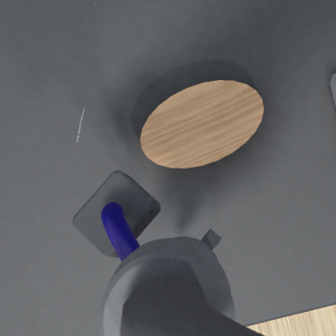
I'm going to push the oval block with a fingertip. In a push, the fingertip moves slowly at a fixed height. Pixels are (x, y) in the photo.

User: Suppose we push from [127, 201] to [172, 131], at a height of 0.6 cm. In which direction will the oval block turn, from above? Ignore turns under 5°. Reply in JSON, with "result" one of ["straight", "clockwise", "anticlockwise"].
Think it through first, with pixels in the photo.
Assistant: In the photo, it goes mostly up.
The center of mass is at [202, 124].
The push's line passes left of the center of mass.
Pushing up, left of the center of mass, turns it clockwise.
Answer: {"result": "clockwise"}
